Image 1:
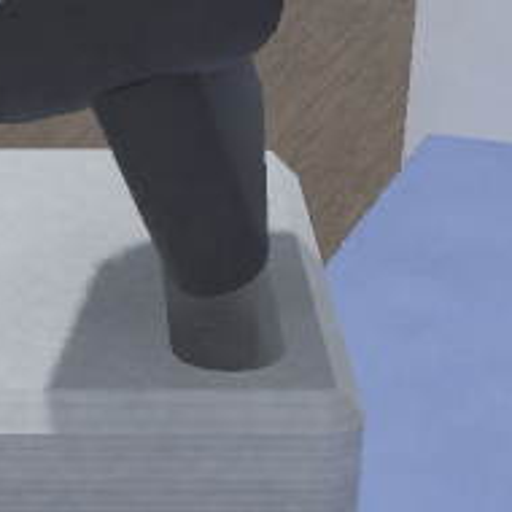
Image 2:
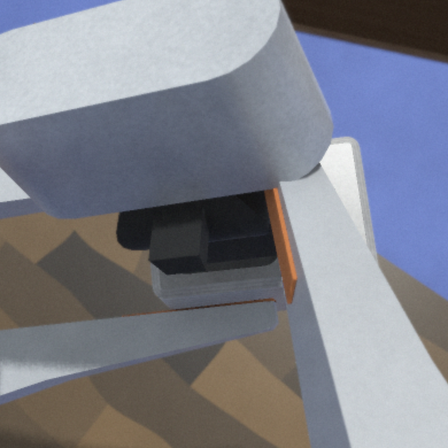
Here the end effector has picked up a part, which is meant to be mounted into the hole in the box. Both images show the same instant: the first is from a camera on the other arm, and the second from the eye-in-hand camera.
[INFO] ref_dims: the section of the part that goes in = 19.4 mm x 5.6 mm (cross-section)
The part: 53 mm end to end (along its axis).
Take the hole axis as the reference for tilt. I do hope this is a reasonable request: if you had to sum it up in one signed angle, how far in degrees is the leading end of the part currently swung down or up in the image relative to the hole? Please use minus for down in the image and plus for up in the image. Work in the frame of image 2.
-20°

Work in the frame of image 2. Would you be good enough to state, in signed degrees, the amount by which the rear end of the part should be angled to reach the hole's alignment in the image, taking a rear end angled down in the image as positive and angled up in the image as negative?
+20°

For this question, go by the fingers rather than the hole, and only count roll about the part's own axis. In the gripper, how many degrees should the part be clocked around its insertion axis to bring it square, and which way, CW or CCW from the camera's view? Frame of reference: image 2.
8° CCW

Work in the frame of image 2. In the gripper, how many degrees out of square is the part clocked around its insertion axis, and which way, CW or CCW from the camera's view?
8° CW

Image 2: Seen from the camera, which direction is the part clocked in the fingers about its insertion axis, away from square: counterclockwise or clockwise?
clockwise

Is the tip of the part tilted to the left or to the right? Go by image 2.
The tip is tilted to the right.

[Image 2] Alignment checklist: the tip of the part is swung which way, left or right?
right

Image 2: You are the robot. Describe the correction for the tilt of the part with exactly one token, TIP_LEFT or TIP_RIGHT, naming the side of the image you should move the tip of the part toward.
TIP_LEFT

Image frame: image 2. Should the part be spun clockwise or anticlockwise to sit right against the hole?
anticlockwise

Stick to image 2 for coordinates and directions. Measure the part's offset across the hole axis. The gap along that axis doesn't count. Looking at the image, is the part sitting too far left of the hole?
No
